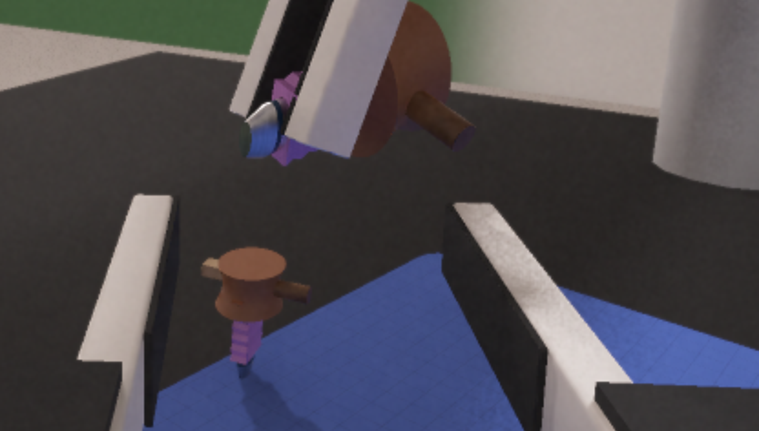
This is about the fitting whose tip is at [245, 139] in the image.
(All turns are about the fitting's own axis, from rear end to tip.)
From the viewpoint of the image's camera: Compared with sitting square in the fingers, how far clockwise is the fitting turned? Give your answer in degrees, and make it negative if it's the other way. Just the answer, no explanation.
22.2
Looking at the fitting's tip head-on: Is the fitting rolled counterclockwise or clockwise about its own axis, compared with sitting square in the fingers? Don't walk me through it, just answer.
Clockwise
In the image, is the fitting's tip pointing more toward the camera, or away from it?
Toward
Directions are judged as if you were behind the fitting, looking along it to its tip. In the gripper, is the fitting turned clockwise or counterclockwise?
Counterclockwise
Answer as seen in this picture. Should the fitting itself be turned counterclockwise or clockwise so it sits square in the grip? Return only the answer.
Counterclockwise
